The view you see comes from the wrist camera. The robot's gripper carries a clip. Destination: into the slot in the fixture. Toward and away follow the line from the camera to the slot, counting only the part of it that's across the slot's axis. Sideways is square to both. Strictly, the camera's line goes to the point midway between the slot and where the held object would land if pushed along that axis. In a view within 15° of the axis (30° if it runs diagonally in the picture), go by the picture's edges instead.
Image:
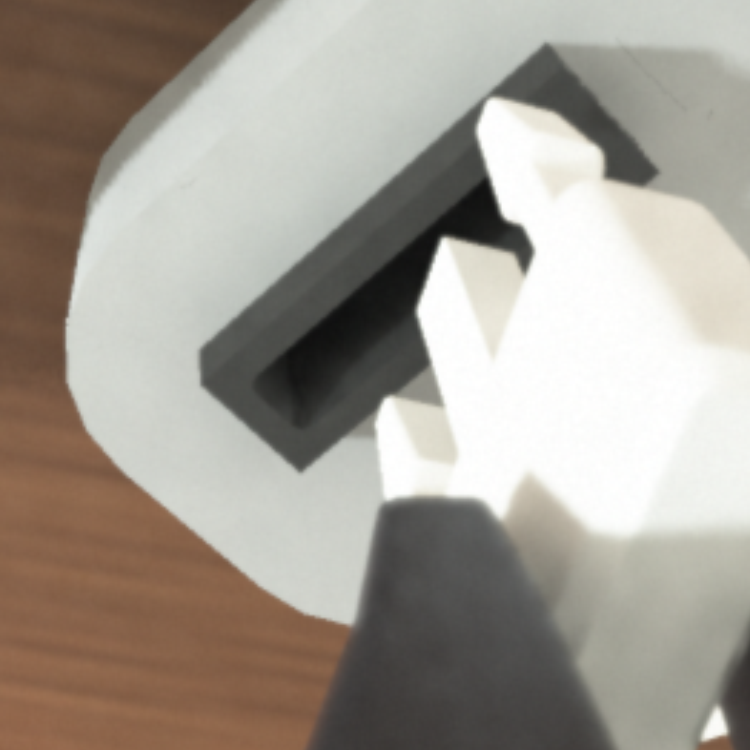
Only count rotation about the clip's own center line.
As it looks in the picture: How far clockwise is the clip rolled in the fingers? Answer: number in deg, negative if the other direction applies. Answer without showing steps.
13

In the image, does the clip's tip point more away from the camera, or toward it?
away

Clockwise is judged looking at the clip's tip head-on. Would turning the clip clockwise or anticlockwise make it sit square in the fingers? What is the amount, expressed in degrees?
clockwise, 13°
